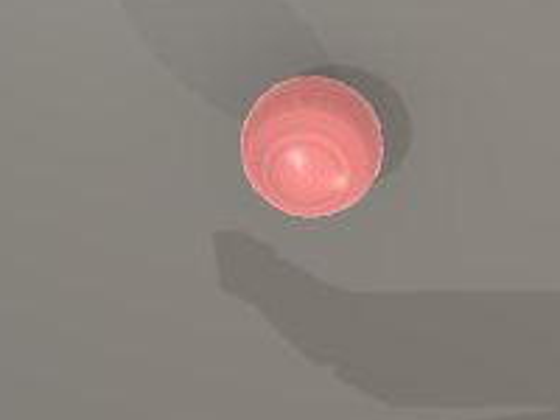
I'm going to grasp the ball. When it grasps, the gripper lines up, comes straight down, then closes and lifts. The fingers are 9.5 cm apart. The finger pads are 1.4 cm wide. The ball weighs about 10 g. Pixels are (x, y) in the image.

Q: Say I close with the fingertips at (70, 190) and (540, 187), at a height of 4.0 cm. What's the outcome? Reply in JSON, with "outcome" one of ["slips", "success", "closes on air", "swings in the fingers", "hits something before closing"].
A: {"outcome": "closes on air"}
